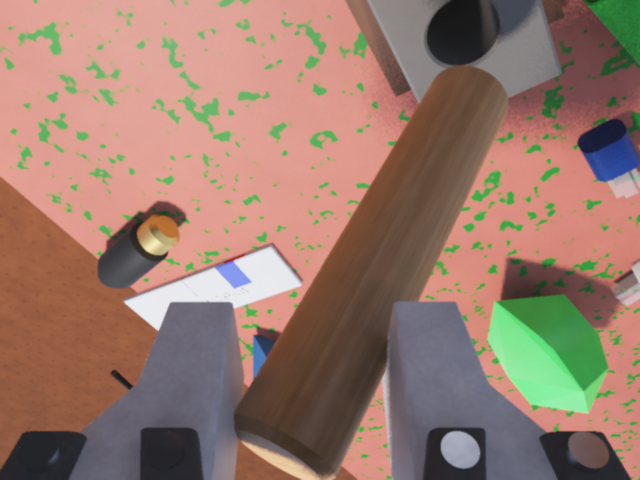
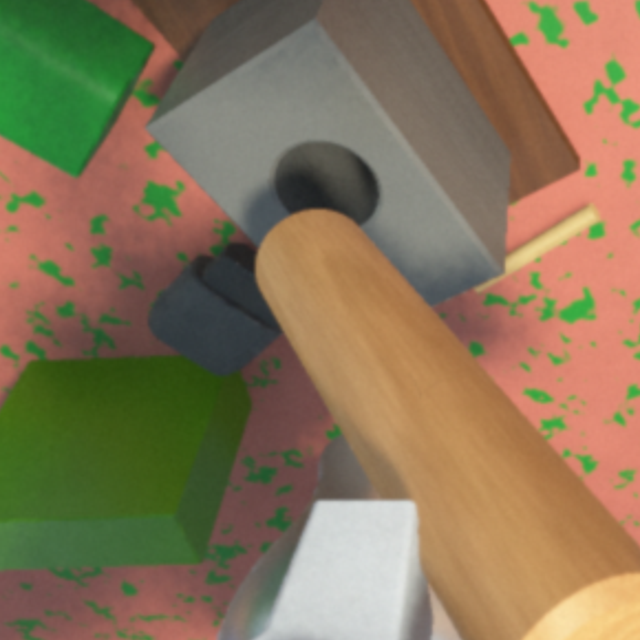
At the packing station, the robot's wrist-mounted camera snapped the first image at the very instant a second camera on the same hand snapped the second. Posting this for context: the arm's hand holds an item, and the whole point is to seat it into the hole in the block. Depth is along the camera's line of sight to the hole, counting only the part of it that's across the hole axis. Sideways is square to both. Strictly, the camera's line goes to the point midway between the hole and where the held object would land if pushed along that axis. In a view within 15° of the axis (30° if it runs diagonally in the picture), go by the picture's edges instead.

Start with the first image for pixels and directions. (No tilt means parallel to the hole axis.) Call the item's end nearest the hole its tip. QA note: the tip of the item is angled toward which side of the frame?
Right
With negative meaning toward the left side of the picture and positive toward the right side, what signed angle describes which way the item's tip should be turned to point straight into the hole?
-29°
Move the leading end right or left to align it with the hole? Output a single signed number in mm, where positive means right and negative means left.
+3.8
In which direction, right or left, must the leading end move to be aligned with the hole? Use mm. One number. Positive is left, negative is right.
-3.8
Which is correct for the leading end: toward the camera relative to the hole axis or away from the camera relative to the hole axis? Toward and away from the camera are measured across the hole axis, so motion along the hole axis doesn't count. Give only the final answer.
away
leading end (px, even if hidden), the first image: [470, 95]
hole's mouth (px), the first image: [463, 33]
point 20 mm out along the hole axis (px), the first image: [479, 71]
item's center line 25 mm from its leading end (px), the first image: [432, 167]
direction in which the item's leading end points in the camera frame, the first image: [0.46, -0.74, 0.50]
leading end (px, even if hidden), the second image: [312, 262]
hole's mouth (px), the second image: [326, 191]
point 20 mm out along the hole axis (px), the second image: [306, 256]
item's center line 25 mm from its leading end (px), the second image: [361, 330]
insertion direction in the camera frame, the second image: [0.00, -0.71, 0.70]
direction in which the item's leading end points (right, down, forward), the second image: [-0.46, -0.50, 0.73]
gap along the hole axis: 25.7 mm
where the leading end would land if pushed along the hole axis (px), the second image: [338, 177]
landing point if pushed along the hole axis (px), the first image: [451, 44]
